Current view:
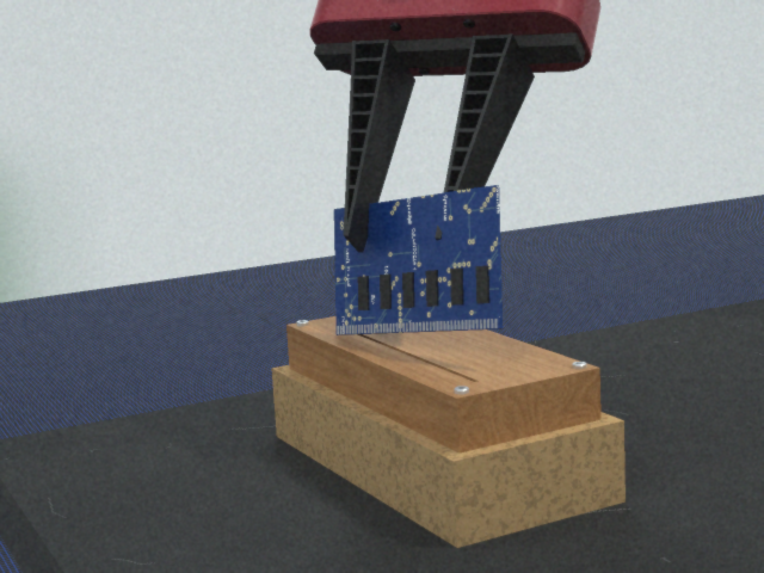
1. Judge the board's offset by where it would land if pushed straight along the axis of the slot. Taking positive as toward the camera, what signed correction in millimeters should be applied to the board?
+5 mm
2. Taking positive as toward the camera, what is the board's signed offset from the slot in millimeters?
-5 mm
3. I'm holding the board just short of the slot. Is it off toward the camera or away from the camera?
It's off away from the camera.
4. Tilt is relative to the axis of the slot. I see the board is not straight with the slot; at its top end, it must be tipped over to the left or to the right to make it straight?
It must be tipped to the left.
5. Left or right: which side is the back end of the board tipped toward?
Right
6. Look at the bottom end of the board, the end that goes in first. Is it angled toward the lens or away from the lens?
toward
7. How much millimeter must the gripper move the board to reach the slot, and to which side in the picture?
1 mm to the left
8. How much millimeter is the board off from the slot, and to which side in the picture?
1 mm to the right
